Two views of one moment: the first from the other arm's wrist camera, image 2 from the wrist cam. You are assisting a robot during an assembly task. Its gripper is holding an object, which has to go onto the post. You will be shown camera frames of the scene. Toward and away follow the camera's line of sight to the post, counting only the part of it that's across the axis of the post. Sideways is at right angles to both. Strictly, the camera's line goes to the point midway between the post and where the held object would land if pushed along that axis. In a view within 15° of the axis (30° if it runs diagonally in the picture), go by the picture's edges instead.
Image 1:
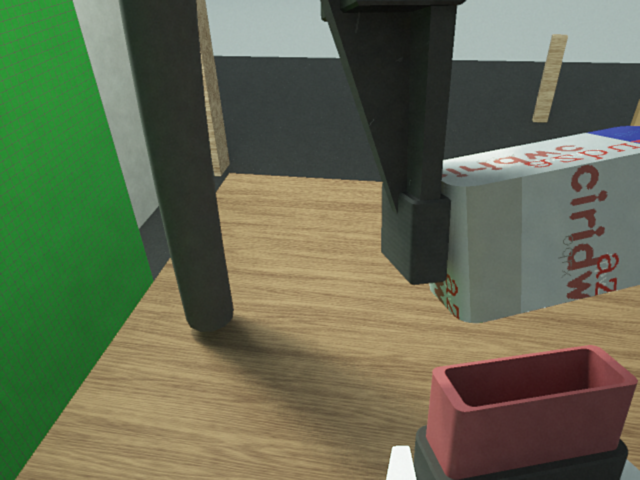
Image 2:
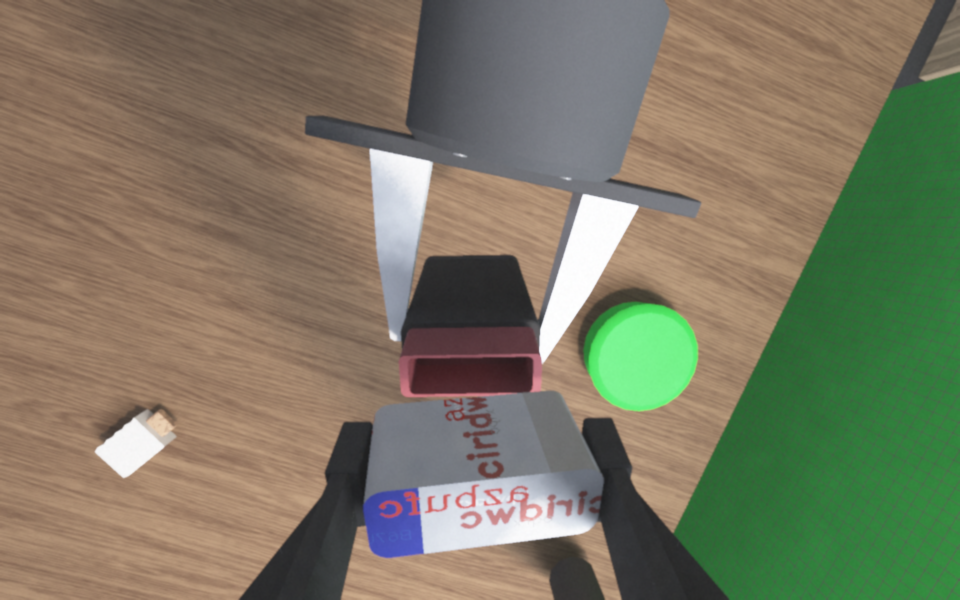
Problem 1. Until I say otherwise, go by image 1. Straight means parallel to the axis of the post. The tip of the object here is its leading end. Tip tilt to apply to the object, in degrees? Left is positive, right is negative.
+8°
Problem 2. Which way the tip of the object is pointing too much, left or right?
It points too much to the right.
